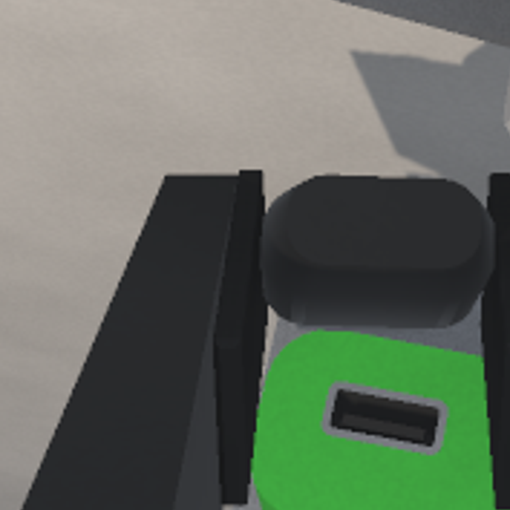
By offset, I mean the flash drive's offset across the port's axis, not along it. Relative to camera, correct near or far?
Far
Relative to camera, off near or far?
Near
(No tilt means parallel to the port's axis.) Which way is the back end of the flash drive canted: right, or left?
It's canted right.
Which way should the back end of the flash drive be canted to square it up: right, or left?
It should be canted left.
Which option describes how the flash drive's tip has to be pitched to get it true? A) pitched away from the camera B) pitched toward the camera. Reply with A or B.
B
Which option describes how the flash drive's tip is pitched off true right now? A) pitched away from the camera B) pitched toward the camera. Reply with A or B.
A
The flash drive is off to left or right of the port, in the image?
Left
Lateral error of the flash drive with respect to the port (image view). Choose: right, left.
Left
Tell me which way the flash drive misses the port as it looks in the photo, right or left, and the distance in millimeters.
Left, 2.1 millimeters
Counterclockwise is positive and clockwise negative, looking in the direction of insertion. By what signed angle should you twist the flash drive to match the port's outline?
-10.6°
